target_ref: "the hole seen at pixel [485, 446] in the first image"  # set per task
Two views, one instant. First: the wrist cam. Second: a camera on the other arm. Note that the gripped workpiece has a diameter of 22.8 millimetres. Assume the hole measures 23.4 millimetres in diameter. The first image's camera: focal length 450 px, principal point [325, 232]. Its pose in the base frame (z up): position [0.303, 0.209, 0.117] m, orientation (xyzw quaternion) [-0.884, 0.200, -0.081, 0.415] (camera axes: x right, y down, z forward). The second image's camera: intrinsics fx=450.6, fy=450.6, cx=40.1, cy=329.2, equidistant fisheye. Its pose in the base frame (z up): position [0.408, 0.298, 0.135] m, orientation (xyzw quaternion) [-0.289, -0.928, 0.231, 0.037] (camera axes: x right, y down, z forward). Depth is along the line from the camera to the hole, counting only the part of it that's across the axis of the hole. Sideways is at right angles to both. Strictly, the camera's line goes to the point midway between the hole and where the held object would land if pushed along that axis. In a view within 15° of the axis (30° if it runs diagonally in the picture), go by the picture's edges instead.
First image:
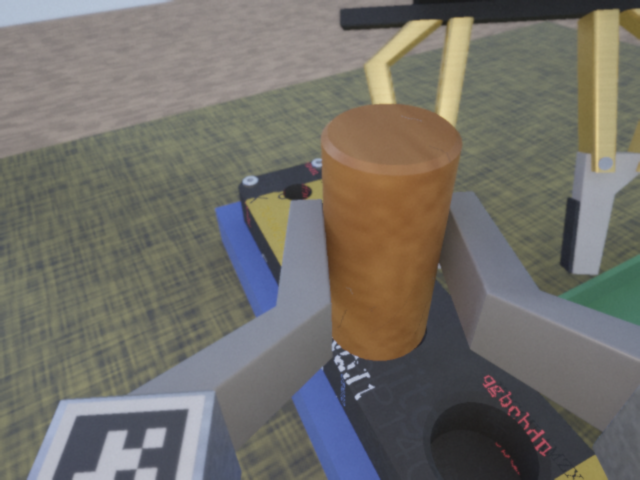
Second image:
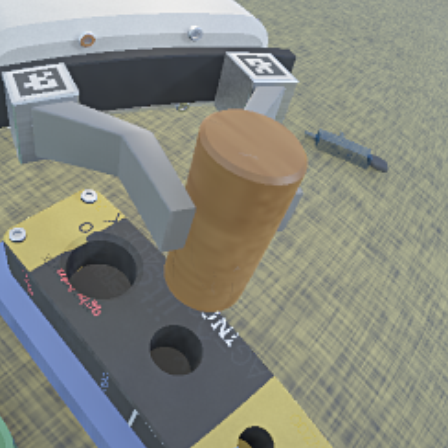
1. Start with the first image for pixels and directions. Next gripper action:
Move the gripped workpiece 29.2 mm right and 11.3 mm toward the camera. Then slide it straight in.
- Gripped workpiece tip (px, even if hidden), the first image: [375, 320]
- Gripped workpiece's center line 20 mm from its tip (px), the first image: [380, 258]
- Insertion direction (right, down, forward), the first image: [0.02, 0.77, 0.64]
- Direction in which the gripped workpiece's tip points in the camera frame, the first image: [0.02, 0.76, 0.65]
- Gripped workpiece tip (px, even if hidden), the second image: [203, 277]
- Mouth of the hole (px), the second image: [101, 265]
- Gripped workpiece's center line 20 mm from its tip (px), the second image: [222, 231]
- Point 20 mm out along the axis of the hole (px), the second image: [105, 225]
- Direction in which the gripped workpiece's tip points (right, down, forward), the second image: [0.07, 0.46, 0.89]
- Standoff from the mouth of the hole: 18.0 mm
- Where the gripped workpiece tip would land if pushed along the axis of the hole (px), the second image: [189, 309]
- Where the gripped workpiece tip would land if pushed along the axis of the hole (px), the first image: [372, 365]
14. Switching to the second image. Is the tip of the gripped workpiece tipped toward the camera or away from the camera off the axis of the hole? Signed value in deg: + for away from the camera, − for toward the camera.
0
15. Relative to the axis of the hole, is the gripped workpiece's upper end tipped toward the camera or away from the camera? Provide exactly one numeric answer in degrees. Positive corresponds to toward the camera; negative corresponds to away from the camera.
0
